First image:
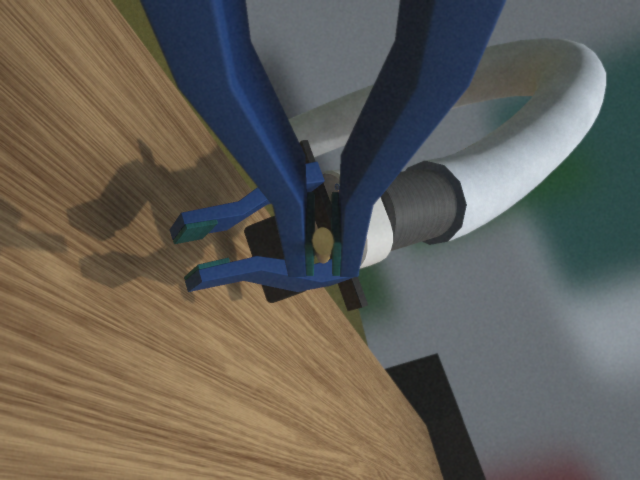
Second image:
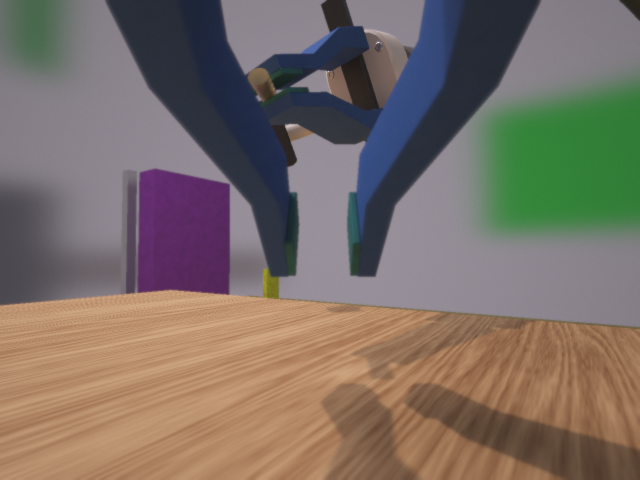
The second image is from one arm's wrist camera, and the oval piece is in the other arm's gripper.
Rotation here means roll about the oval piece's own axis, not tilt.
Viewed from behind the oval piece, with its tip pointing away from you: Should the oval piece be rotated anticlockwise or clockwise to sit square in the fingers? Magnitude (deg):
clockwise, 3°
